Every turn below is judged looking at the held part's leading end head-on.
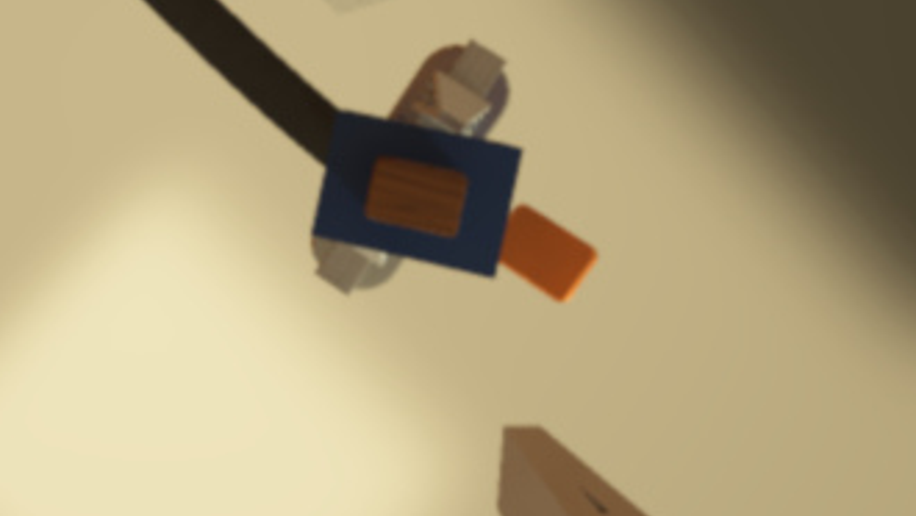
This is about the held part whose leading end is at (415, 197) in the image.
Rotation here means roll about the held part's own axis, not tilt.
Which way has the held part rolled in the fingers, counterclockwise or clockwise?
counterclockwise
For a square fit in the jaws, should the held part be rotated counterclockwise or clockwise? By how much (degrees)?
clockwise, 21°
